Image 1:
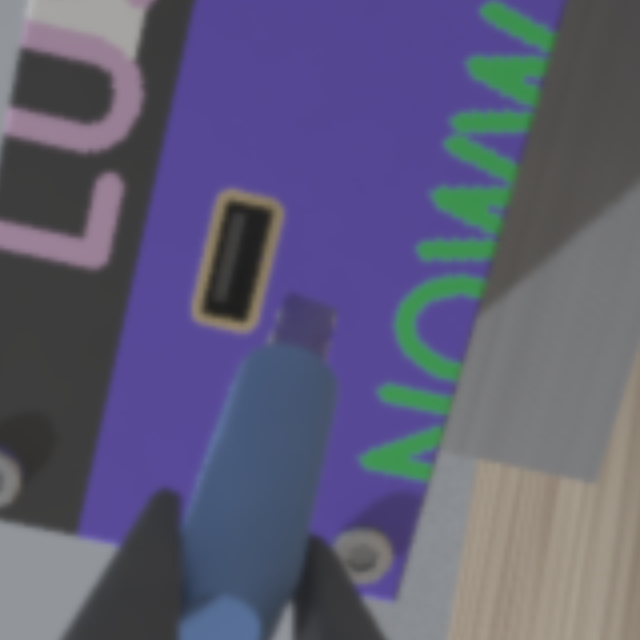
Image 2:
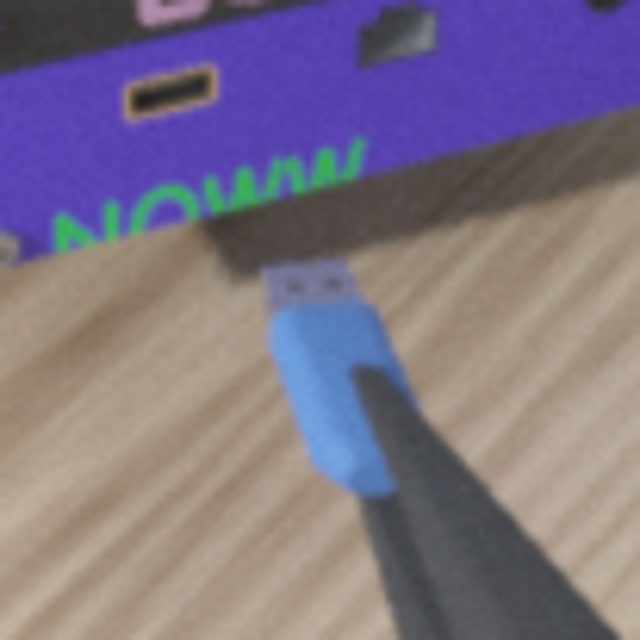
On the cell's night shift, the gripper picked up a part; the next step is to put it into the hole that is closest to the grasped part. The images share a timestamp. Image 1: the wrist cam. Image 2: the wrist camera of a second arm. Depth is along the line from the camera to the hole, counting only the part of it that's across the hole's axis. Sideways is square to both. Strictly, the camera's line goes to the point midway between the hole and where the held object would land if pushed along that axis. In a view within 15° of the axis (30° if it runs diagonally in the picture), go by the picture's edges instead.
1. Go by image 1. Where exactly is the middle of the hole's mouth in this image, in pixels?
(237, 261)
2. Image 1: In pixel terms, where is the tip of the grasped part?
(289, 360)
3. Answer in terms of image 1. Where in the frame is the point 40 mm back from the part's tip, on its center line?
(217, 624)
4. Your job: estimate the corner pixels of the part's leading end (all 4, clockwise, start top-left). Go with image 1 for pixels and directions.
(287, 288), (338, 308), (290, 429), (241, 410)
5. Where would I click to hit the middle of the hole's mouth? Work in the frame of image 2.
(171, 92)
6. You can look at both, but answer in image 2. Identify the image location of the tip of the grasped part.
(303, 276)
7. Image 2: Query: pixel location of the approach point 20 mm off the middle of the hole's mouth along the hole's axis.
(217, 171)
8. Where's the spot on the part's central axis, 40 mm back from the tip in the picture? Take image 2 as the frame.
(376, 458)
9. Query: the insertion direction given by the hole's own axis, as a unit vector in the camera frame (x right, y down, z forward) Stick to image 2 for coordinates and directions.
[-0.39, -0.57, 0.72]
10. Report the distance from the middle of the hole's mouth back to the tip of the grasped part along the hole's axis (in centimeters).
4.23 cm
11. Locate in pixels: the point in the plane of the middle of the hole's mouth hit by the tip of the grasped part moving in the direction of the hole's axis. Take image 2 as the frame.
(198, 101)
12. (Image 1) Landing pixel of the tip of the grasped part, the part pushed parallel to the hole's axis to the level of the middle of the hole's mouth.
(273, 229)
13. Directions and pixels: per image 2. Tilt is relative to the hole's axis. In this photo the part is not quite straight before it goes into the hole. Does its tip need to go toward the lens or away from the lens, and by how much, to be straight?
Toward the lens, 10°
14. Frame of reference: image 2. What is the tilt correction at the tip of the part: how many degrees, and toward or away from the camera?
10° toward the camera
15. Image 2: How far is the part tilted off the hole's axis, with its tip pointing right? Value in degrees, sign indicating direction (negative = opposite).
6
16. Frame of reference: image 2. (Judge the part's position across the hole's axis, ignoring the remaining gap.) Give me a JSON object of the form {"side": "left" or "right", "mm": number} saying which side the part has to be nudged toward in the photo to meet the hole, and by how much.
{"side": "left", "mm": 2.8}
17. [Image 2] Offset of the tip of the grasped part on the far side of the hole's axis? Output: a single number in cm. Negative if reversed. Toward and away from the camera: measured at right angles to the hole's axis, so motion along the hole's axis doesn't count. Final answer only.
0.42
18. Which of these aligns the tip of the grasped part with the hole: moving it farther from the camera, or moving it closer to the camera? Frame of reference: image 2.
closer
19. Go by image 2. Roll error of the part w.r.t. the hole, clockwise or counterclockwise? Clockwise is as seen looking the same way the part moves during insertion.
clockwise
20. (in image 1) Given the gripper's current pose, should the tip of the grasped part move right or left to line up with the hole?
left
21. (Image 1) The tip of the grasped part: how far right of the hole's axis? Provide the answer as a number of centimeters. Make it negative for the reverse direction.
0.40
